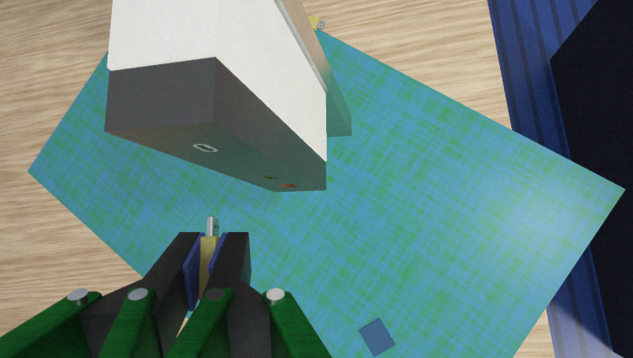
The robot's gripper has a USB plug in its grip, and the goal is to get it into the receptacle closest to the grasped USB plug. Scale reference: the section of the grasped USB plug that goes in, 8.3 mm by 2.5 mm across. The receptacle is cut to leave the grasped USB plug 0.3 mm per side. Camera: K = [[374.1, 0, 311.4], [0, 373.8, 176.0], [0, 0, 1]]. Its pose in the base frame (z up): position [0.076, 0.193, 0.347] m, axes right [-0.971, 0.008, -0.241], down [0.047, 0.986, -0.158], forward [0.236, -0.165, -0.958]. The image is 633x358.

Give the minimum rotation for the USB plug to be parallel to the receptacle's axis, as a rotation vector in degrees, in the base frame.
[-5, 0, -3]

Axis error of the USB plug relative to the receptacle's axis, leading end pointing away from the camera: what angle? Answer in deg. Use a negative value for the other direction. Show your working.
If it were straight, the USB plug would be seen about 87° from end-on
It's seen about 81° from end-on
Its back end leans 87 - 81 = 6° nearer to the camera, so its leading end points further from the camera
=> 6

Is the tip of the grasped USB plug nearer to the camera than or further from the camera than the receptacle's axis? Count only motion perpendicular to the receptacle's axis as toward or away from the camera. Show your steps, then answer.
Leading end at (213, 217), receptacle at (205, 148)
Gap along the axis ≈ 23.4 mm
Pushed straight in, it lands at (215, 152)
Its miss has a component of 3.8 px further from the camera
Scale that way ≈ 0.65 px/mm
Offset = 3.8 / 0.65 = 5.8 mm
=> further

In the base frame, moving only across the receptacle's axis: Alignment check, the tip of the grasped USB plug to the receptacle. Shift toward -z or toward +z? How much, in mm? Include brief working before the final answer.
Move to the right ≈ -3.5 mm, along [-0.87, 0.00, -0.49]
Move further from the camera ≈ -5.9 mm, along [0.49, 0.00, -0.87]
z: -3.5 × -0.49 + -5.9 × -0.87 = 6.8 mm
=> +z, 6.8 mm

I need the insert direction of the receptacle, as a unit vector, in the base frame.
[0.00, -1.00, 0.00]

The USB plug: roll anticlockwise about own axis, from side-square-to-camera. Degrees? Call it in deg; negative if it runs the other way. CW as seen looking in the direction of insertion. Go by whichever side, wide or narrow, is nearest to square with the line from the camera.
15

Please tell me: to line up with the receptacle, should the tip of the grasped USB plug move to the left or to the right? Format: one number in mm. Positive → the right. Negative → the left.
-3.5

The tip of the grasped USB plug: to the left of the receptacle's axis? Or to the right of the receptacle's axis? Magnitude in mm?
right, 3.5 mm

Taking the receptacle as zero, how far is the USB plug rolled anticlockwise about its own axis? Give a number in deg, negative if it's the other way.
-14

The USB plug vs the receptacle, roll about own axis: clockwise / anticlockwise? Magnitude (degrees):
clockwise, 14 degrees

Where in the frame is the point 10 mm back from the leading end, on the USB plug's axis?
(212, 246)

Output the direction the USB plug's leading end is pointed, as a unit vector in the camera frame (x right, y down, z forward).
[-0.05, -0.97, 0.26]

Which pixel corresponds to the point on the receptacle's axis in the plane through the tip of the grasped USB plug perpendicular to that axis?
(202, 216)
